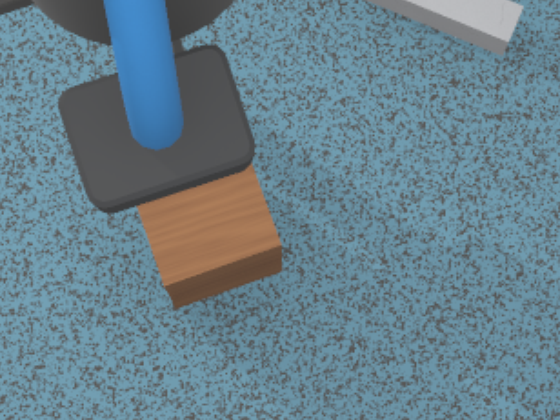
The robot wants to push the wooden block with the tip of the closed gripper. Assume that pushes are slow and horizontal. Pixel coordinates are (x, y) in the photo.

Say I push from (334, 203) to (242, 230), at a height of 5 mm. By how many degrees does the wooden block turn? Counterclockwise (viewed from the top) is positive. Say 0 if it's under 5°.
0
